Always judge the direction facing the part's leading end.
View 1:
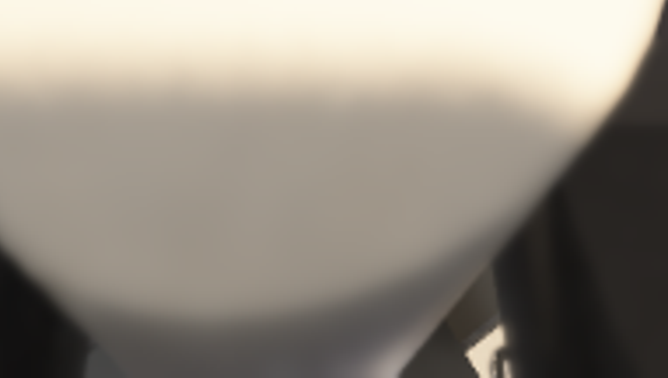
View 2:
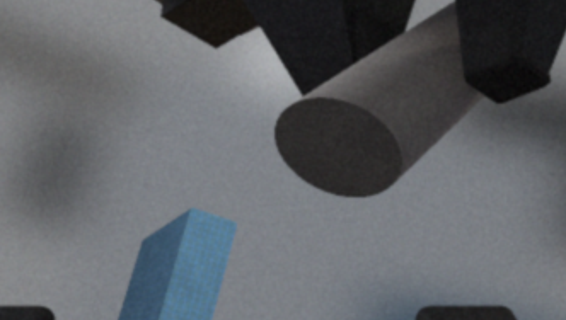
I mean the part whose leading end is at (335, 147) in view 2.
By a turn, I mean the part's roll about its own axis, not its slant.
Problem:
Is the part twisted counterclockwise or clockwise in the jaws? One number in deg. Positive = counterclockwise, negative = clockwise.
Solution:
-31
